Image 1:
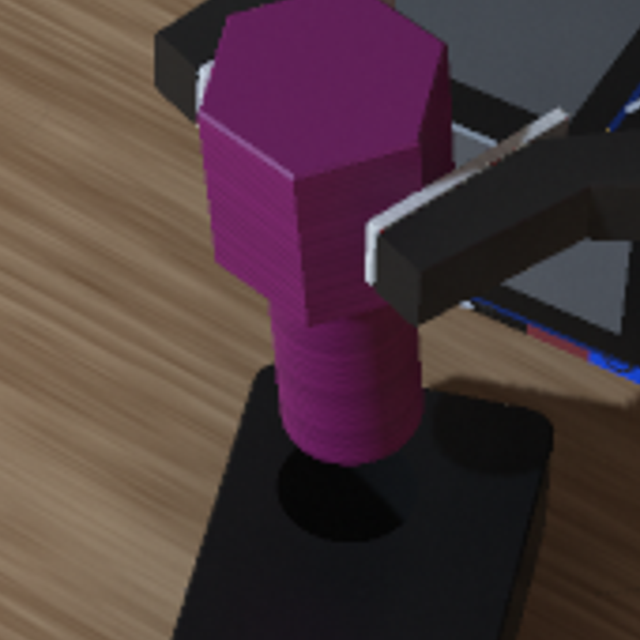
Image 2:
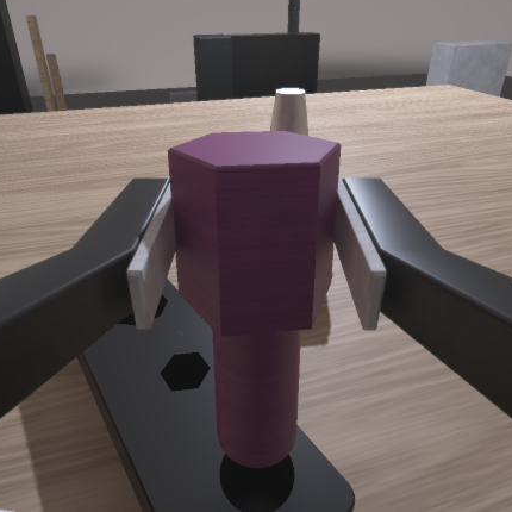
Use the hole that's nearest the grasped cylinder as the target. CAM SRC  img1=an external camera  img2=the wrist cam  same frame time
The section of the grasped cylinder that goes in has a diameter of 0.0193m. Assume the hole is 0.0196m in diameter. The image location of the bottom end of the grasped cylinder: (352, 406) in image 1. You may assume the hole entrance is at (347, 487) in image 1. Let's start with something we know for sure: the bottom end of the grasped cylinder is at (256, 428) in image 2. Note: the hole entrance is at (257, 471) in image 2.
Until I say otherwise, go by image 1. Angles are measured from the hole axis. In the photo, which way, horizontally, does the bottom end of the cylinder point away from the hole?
Right

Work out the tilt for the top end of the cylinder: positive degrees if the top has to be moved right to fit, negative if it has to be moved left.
+5°

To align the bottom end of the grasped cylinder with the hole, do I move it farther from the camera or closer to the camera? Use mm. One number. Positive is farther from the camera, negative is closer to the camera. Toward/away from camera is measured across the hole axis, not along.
0.0

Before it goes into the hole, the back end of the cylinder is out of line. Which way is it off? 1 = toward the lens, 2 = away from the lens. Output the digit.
1

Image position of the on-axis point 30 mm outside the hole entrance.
(355, 346)

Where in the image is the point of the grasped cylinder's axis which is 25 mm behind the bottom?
(342, 295)

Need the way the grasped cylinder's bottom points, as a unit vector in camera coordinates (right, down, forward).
[0.12, 0.57, 0.81]

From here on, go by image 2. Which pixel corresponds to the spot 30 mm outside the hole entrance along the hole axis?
(257, 393)

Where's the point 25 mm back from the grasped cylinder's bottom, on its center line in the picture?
(256, 344)

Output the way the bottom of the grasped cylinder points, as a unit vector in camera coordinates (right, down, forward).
[0.01, 0.95, 0.33]

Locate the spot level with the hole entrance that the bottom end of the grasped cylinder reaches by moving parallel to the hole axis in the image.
(256, 471)

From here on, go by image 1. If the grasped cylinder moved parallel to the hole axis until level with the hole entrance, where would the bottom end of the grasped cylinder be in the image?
(347, 487)

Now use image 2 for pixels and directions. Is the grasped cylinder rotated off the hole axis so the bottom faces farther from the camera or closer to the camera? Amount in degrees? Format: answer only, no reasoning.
6 degrees closer
